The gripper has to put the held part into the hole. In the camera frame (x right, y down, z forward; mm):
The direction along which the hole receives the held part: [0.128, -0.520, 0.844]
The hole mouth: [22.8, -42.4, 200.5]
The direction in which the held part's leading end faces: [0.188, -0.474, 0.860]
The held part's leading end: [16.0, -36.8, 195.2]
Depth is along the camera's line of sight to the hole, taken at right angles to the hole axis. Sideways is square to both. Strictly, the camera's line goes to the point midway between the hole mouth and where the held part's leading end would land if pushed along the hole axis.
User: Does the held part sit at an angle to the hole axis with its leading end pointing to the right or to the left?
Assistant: Right
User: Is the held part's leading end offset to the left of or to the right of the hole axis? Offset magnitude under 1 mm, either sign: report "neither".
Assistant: Left
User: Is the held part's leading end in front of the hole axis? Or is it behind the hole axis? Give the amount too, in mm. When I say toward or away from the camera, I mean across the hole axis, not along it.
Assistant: 2 mm behind
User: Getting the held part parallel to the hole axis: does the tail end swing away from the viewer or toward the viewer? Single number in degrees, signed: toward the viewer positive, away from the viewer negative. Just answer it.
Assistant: -2.5
